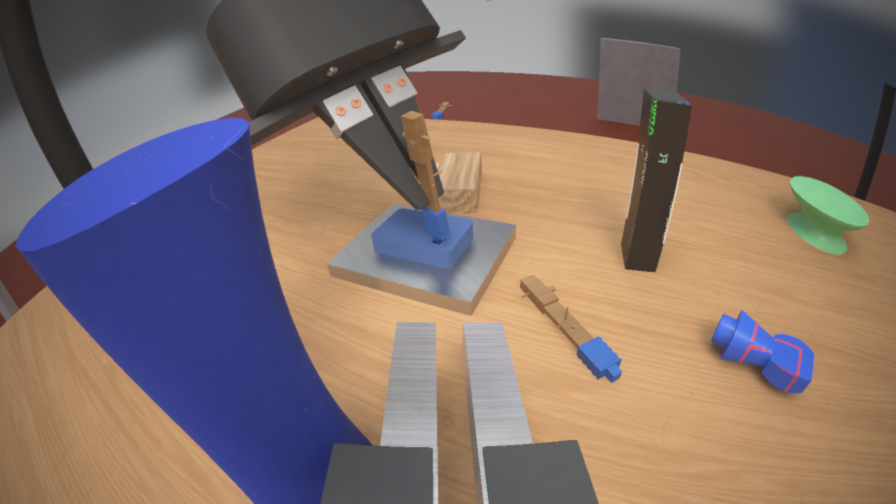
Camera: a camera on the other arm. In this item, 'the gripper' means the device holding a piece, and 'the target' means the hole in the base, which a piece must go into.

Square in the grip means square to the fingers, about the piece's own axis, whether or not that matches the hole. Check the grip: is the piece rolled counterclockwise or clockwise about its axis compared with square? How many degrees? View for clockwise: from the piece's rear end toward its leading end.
Can't tell exactly from this view: probably between 19° clockwise and 28° counterclockwise. I'd look again from closer, or from another side.
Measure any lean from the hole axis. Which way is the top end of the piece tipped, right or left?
It's tipped left.
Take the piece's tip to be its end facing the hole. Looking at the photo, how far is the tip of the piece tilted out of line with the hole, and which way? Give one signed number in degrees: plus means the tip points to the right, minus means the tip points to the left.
5°
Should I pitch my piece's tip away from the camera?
No.
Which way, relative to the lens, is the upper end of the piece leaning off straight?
Toward the lens
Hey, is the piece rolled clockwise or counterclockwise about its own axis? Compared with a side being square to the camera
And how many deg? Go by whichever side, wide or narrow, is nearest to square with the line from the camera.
Hard to tell from this view: somewhere between 23° counterclockwise and 70° counterclockwise. I'd look again from closer, or from another side.
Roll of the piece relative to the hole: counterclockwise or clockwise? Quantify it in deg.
Can't tell exactly from this view: somewhere between 41° clockwise and 6° counterclockwise. A closer look or another angle would help.
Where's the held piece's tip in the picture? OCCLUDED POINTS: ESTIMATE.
(440, 239)
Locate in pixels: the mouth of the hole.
(437, 240)
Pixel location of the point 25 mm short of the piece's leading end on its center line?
(431, 200)
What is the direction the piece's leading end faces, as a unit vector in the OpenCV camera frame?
[0.15, 0.71, 0.69]
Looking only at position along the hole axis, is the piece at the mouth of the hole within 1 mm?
yes
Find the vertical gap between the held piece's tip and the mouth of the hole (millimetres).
1 mm
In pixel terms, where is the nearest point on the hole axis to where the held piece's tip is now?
(437, 239)
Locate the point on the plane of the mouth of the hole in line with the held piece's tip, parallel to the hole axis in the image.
(440, 240)
